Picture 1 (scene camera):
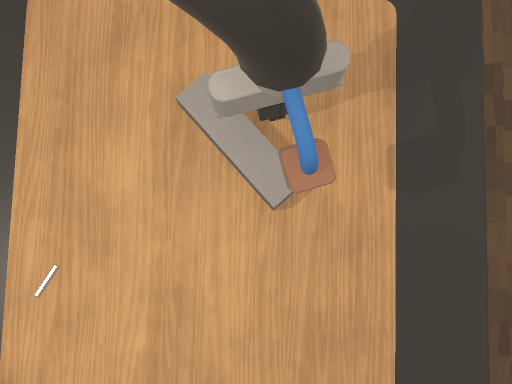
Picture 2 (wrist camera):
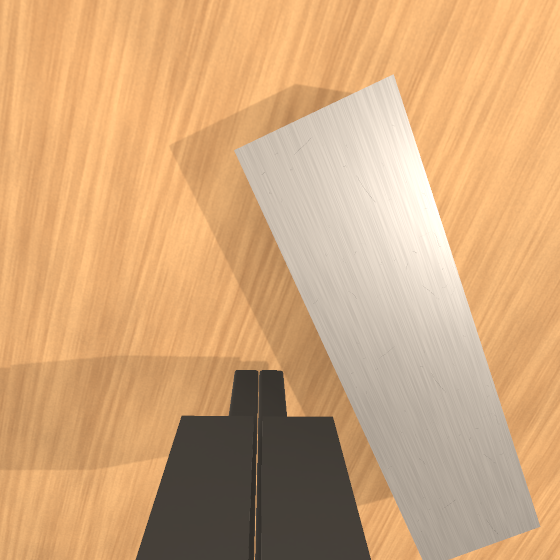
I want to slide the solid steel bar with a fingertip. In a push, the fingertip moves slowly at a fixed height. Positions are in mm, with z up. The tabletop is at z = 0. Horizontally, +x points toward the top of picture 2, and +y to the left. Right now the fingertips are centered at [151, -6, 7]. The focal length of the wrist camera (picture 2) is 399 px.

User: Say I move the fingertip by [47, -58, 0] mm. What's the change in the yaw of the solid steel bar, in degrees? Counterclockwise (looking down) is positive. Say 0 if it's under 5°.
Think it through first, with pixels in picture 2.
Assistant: The push goes from [258, 394] to [448, 253].
In picture 2, it goes mostly right.
The center of mass is at [396, 346]. Projected to the push's height, it's at [388, 335].
The push's line passes above the center of mass.
Pushing right, above the center of mass, turns it clockwise.
Answer: -34

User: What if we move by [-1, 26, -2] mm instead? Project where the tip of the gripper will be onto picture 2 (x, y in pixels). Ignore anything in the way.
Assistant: [180, 396]

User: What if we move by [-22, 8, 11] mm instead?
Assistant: [233, 473]
